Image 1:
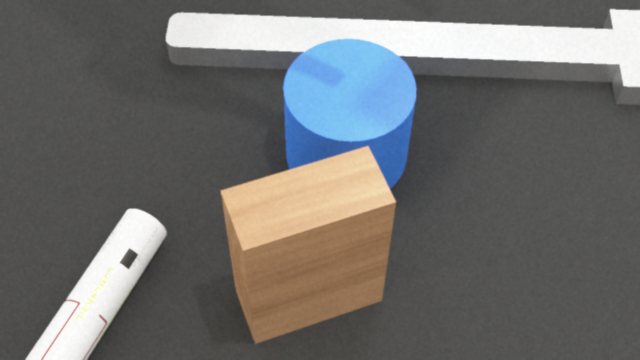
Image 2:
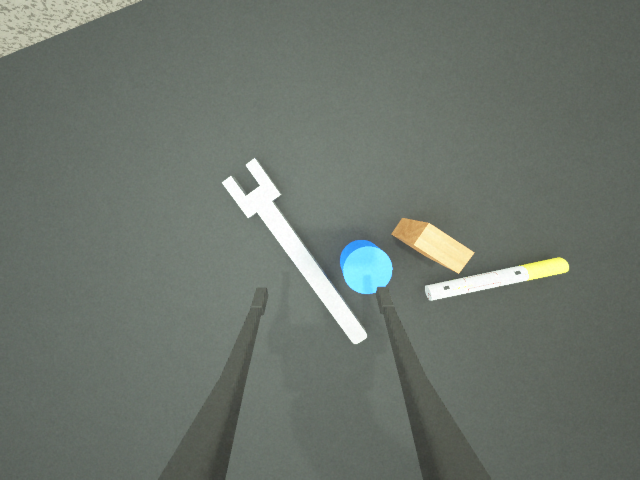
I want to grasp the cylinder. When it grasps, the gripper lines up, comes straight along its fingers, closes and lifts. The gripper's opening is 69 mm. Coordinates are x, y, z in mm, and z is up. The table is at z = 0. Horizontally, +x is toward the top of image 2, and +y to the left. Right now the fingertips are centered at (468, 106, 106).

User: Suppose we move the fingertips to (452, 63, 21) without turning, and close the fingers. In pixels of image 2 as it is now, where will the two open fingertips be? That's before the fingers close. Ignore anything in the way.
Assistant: (329, 275) and (398, 274)

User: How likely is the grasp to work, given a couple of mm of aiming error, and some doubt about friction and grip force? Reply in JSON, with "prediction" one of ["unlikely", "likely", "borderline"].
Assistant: {"prediction": "likely"}
